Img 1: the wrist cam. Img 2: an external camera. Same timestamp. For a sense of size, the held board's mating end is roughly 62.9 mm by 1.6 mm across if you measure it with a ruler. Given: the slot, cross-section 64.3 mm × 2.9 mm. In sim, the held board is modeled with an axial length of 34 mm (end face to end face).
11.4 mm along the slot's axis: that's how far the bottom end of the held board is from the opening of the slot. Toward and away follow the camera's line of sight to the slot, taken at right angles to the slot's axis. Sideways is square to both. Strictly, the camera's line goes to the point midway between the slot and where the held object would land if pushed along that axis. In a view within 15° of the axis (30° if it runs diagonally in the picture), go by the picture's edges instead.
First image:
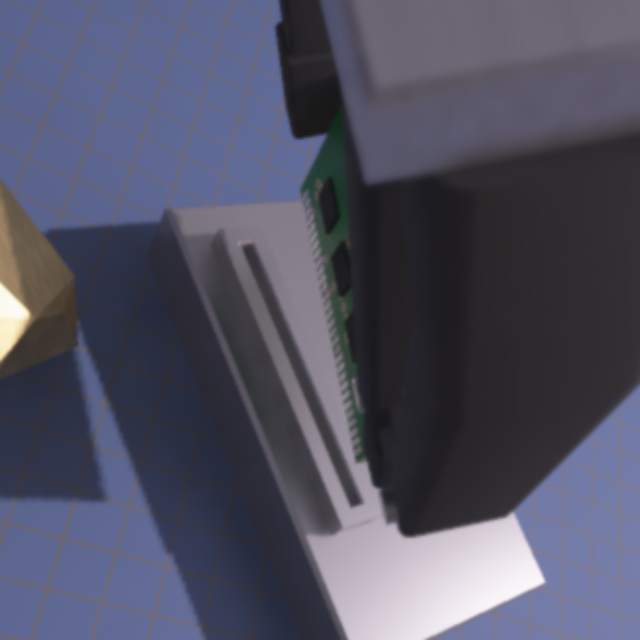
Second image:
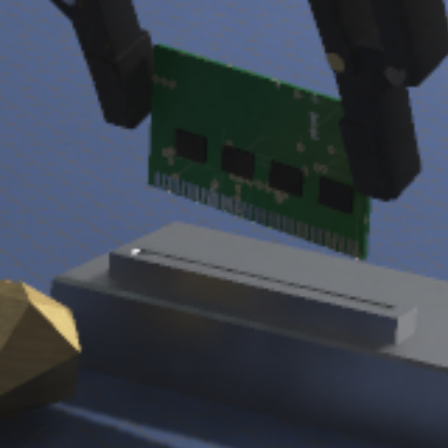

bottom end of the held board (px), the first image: (330, 321)
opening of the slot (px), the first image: (300, 370)
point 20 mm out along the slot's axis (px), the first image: (340, 325)
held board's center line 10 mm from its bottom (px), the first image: (347, 298)
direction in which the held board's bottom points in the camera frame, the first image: [-0.38, 0.25, 0.89]
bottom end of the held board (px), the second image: (253, 220)
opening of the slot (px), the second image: (260, 278)
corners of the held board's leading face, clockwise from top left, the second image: (151, 186), (155, 184), (363, 257), (359, 259)
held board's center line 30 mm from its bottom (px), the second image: (260, 94)
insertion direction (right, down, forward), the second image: [-0.09, 0.99, 0.06]
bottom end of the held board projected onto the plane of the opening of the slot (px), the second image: (249, 270)
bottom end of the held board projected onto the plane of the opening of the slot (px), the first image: (308, 347)

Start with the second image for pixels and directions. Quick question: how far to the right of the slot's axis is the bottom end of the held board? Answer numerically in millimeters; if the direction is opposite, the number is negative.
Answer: -2.6

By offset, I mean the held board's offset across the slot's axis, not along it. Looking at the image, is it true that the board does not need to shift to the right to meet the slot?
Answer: No

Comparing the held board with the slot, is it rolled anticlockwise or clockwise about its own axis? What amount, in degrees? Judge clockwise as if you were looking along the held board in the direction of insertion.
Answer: clockwise, 12°

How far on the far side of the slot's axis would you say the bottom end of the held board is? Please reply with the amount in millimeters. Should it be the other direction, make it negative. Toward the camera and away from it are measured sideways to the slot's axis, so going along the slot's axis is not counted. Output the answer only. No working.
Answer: 5.9

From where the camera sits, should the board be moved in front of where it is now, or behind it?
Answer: in front

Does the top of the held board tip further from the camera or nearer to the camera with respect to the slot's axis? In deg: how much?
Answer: nearer, 6°

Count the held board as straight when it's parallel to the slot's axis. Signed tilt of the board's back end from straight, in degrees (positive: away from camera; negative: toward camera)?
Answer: -6°
